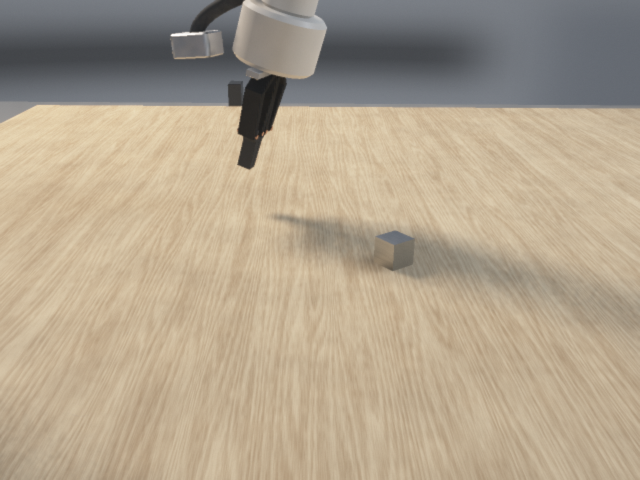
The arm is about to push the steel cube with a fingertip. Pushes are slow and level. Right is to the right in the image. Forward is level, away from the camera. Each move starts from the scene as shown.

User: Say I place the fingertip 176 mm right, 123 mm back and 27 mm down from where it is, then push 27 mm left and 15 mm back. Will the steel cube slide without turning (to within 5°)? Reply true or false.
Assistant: true

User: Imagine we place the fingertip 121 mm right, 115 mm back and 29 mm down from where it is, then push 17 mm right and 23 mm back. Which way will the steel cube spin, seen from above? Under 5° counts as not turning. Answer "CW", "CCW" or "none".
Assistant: none

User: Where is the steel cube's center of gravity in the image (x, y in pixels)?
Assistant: (394, 250)
